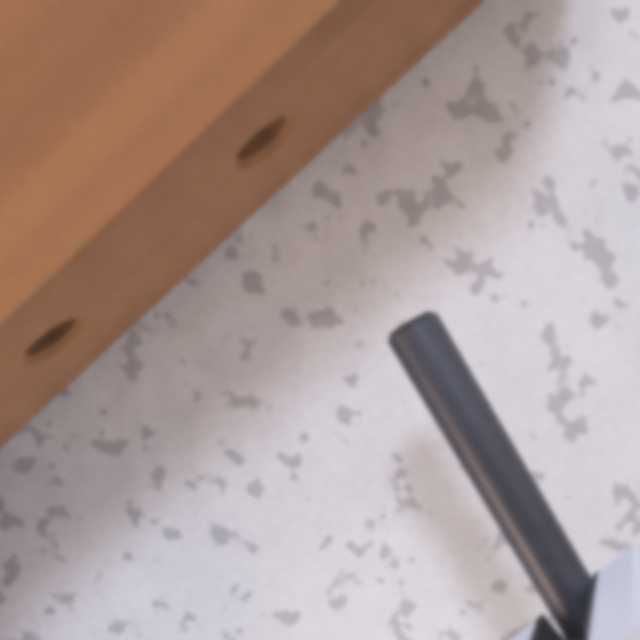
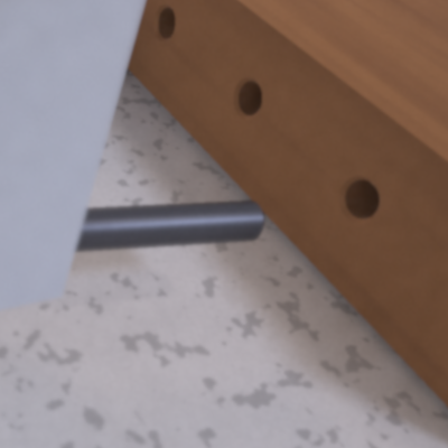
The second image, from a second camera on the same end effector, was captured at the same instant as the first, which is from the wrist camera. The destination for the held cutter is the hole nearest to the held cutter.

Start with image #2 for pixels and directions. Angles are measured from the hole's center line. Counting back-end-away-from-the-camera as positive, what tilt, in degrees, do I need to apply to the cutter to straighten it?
-5 degrees

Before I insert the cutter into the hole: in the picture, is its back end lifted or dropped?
Lifted

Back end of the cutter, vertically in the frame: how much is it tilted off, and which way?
7°, up
